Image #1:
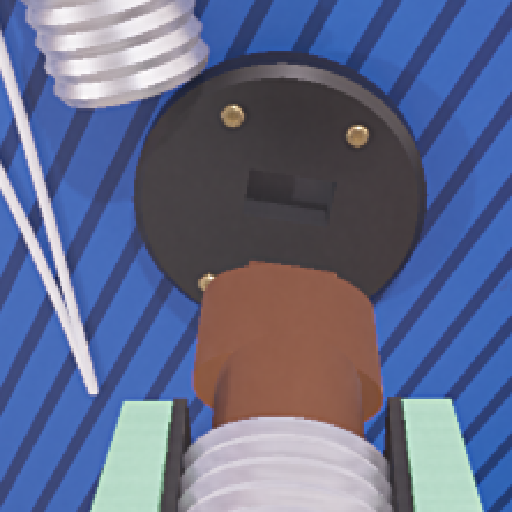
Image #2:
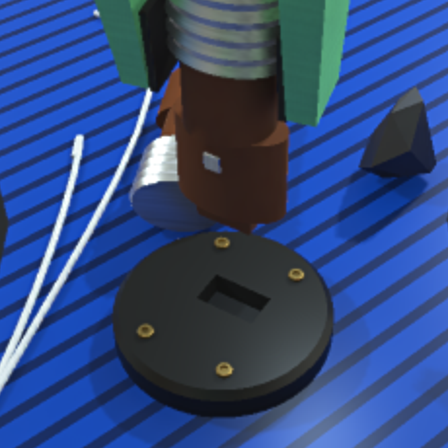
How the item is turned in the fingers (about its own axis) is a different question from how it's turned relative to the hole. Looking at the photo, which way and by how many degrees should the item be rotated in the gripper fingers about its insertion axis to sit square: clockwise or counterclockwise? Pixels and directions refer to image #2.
counterclockwise, 10°
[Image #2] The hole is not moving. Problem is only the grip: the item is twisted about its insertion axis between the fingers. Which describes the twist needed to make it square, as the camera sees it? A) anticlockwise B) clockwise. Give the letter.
A
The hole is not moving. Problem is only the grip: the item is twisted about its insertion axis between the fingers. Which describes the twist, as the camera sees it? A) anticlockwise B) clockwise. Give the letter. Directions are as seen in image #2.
B
